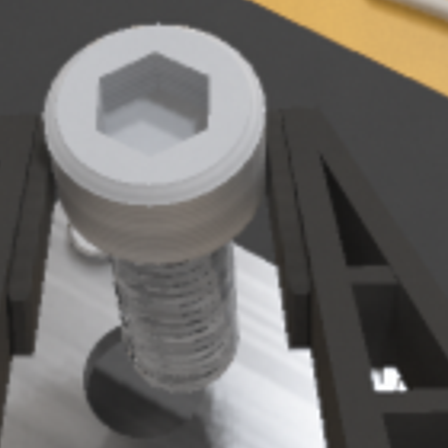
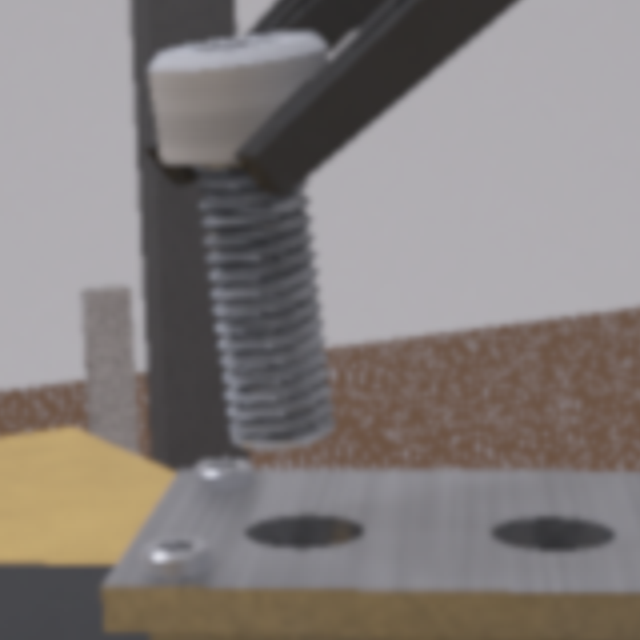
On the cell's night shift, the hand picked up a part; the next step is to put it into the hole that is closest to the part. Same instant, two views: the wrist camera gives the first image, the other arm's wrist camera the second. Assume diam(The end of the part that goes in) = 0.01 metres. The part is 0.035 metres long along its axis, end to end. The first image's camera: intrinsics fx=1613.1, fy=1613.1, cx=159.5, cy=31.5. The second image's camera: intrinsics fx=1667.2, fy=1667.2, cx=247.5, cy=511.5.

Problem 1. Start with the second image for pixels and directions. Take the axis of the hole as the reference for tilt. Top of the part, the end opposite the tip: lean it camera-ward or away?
Away
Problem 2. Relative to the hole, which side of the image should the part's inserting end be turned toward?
Left
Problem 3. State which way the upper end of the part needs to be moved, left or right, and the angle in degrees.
Right, 5.4 degrees
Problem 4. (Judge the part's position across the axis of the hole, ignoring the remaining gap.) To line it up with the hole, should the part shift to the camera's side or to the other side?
the camera's side
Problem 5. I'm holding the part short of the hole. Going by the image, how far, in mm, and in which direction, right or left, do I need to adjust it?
1.7 mm, right
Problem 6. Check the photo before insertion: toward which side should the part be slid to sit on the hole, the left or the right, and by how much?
The right, 1.7 mm
